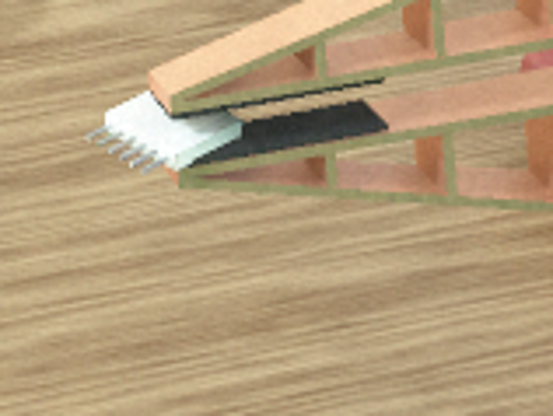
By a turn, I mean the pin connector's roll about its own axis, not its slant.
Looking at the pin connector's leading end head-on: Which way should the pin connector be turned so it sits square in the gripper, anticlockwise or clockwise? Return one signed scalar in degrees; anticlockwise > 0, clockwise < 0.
19

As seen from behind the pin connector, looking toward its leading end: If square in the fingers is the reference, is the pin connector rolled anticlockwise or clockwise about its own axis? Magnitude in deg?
Anticlockwise, 19°
